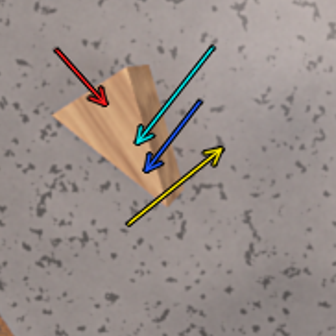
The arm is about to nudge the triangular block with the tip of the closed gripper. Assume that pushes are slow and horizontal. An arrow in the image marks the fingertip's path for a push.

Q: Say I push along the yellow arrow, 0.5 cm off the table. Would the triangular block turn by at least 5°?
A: Yes
